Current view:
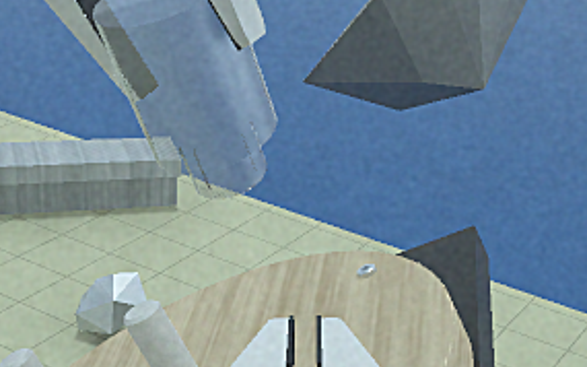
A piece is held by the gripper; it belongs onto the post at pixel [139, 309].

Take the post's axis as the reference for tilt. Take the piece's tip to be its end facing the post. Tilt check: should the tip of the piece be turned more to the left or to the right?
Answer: right
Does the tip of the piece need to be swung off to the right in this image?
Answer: Yes.
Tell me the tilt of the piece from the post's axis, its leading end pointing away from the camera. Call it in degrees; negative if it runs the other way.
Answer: 14.5
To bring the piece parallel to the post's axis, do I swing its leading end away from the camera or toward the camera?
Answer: toward
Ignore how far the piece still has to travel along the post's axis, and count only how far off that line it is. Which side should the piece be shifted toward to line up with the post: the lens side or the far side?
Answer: the far side
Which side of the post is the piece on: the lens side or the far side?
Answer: the lens side
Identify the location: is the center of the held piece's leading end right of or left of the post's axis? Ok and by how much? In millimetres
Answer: right, 27 mm
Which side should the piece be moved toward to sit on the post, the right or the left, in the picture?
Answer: left
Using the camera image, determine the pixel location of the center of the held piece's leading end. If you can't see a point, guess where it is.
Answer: [231, 177]
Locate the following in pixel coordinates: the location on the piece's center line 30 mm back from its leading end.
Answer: [169, 17]
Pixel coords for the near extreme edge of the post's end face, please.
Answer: [141, 314]
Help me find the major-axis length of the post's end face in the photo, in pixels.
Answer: 33 px
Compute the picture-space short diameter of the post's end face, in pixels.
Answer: 11 px
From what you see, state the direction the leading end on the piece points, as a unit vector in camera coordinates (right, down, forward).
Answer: [0.27, 0.72, 0.64]
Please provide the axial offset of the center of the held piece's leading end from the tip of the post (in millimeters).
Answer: 20 mm
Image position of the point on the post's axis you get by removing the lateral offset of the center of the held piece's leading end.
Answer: [85, 222]
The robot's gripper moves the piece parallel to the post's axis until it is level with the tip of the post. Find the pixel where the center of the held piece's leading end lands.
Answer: [283, 274]
